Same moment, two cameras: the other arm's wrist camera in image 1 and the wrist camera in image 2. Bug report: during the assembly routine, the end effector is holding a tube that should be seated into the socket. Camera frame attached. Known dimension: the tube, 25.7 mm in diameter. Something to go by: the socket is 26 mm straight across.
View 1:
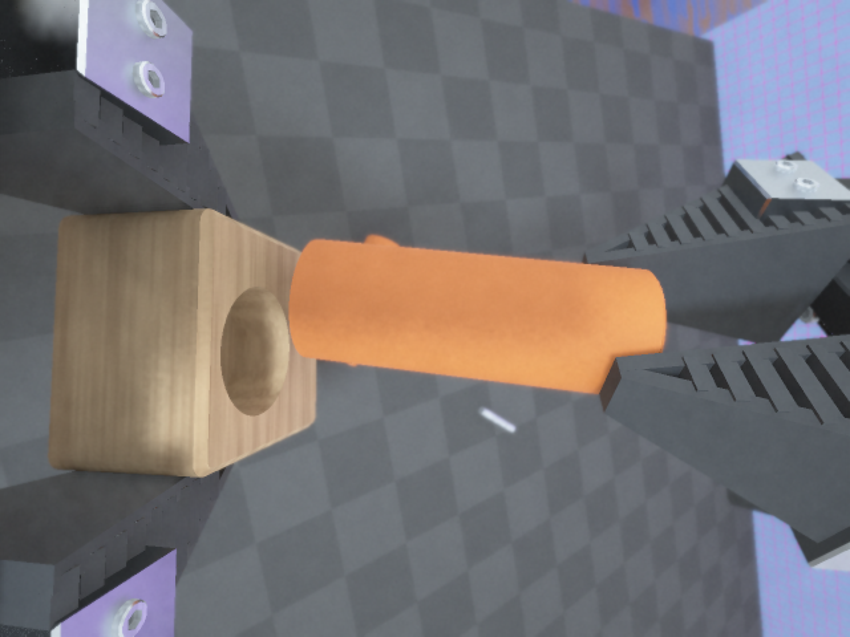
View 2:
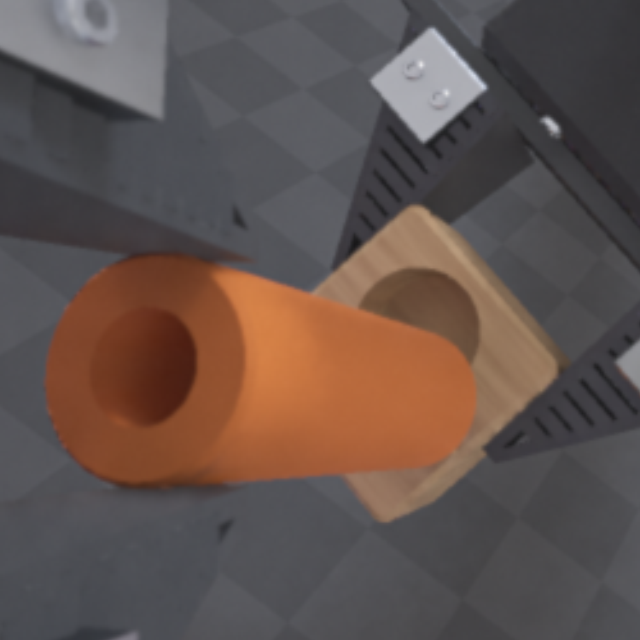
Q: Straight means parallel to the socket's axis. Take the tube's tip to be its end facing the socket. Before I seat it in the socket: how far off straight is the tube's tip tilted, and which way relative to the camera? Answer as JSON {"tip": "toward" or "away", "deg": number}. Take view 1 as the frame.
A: {"tip": "toward", "deg": 2}

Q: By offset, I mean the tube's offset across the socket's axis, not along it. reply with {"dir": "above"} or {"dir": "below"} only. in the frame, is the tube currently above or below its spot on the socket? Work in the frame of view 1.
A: {"dir": "above"}

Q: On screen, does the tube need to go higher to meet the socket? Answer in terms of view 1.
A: No

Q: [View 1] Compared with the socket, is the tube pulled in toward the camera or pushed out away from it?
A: Pushed out

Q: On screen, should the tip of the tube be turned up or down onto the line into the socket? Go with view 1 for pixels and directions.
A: down

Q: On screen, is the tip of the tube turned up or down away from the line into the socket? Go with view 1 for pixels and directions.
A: up

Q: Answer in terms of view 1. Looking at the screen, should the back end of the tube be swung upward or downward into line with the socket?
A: upward
